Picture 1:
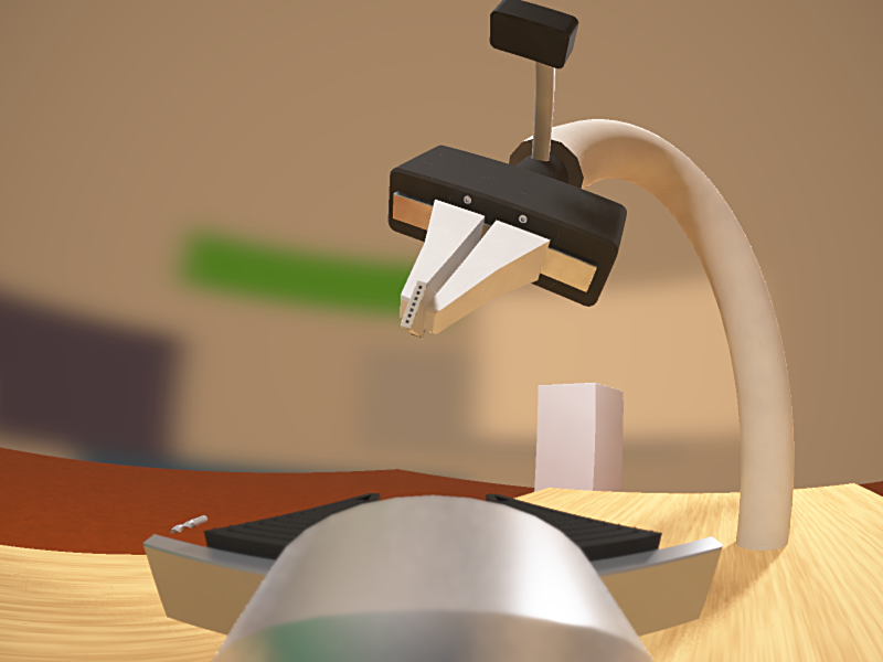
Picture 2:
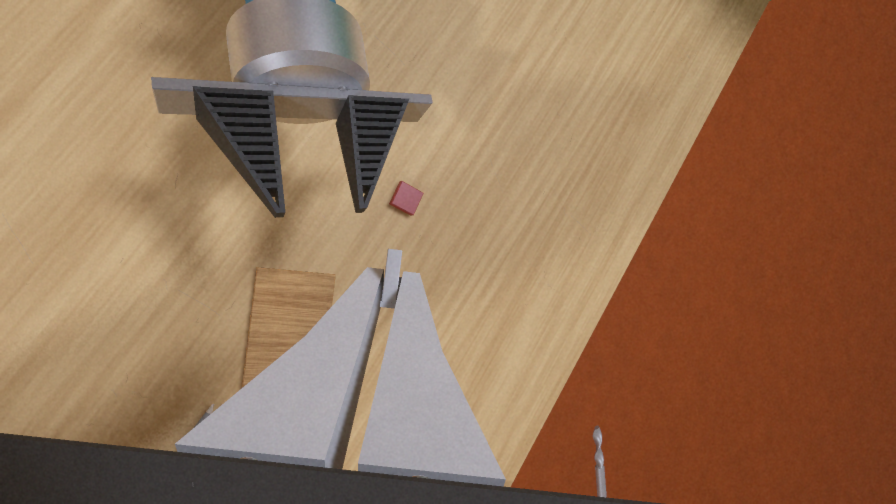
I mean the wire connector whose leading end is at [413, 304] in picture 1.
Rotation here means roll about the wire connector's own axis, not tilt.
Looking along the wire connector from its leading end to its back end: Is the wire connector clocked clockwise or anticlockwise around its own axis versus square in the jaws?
Anticlockwise
